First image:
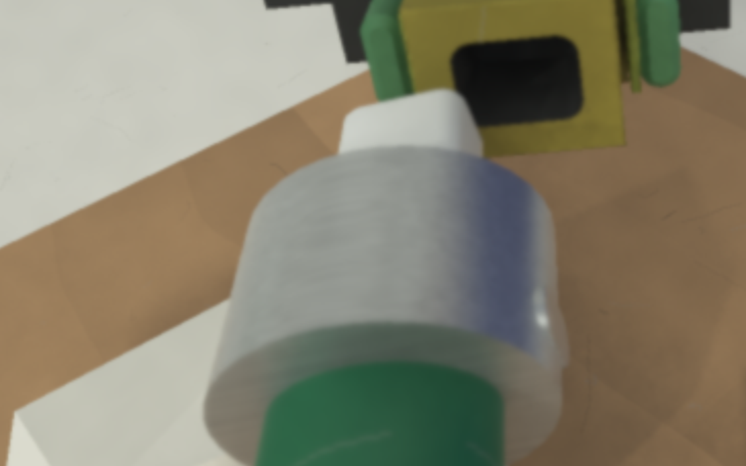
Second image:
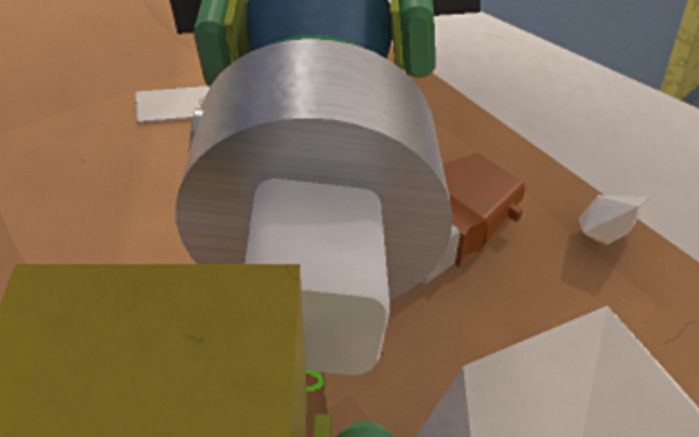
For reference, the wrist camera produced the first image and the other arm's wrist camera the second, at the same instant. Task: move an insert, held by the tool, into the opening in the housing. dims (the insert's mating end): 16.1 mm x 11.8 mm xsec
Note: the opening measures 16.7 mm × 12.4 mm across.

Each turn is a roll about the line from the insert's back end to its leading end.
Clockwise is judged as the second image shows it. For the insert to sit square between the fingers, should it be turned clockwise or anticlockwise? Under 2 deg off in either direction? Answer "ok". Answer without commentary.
Anticlockwise
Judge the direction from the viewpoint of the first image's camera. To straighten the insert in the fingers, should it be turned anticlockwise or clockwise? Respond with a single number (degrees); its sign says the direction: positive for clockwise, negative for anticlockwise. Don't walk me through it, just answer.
+13
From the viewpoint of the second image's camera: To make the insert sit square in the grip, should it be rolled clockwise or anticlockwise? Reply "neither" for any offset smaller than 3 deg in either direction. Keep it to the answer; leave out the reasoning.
Anticlockwise
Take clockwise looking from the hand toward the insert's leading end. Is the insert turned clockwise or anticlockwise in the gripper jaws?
Anticlockwise
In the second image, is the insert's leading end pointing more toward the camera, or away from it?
Toward
